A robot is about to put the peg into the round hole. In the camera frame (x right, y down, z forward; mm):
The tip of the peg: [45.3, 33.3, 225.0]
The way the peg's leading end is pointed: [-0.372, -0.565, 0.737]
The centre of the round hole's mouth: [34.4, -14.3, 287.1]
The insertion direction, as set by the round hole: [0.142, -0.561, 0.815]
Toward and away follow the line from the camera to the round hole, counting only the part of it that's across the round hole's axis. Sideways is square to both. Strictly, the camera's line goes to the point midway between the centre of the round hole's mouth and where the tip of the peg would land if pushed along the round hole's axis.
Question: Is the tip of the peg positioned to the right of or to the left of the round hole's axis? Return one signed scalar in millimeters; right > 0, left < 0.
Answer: 21.6
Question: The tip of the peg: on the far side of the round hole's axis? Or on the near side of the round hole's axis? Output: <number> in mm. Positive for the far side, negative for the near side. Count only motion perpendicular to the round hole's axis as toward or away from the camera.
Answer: 5.4
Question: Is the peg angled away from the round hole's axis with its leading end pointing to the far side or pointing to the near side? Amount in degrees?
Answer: Near side, 5.3 degrees
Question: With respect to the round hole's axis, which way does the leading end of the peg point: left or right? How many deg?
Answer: Left, 29.7 degrees
